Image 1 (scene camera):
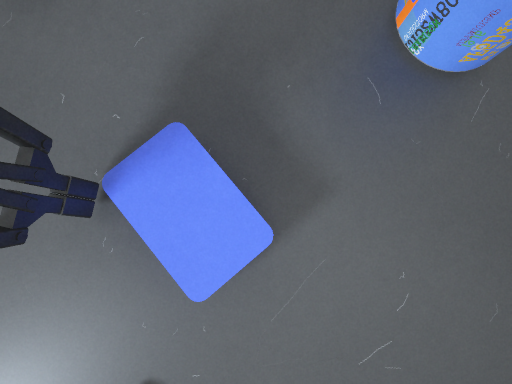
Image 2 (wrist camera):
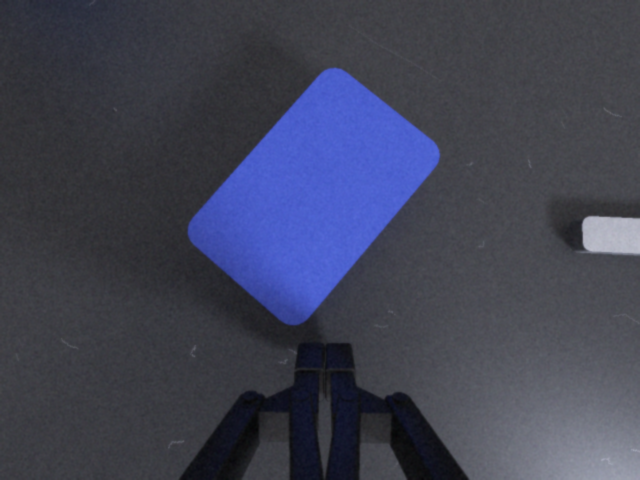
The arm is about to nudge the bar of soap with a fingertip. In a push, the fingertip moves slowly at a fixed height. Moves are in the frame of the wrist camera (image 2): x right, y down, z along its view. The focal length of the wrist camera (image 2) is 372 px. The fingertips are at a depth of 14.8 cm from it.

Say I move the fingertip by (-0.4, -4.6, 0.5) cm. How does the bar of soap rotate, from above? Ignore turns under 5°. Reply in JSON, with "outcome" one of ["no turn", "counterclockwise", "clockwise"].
{"outcome": "clockwise"}

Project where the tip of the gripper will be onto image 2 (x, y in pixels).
(315, 240)
